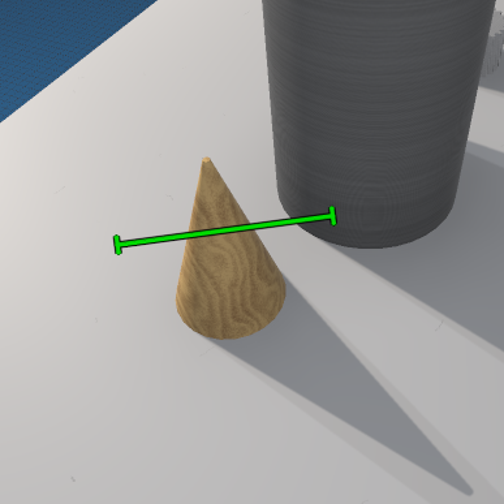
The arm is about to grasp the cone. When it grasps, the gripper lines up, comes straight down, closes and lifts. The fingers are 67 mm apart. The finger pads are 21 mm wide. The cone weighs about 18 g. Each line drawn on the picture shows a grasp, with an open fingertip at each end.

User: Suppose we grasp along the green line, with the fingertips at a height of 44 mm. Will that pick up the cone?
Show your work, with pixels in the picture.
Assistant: Open fingertips: (117, 244) and (332, 215)
Way in: clear.
The fingers overlap it by 21 mm from their tips.
Width at the pads: 14 mm
Once gripped, the pads press on it about 15° from head-on.
Weight: about 18 g
Center of mass: (225, 262), 3 mm horizontally from the middle of where it's gripped
The pads can hold that.
Answer: Yes
